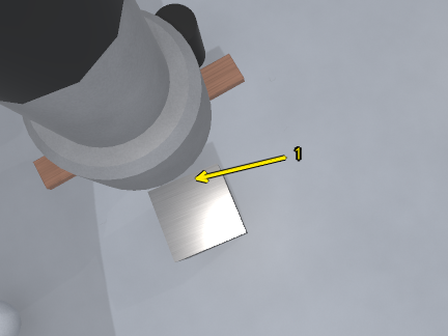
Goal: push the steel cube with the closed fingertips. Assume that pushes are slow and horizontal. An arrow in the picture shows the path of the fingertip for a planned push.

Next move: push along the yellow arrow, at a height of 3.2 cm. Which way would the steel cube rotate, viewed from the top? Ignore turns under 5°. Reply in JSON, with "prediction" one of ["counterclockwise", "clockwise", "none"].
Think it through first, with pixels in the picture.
The push goes from (284, 157) to (197, 178).
In the picture, it goes mostly left.
The center of mass is at (201, 214).
The push's line passes above the center of mass.
Pushing left, above the center of mass, turns it counterclockwise.
Answer: {"prediction": "counterclockwise"}
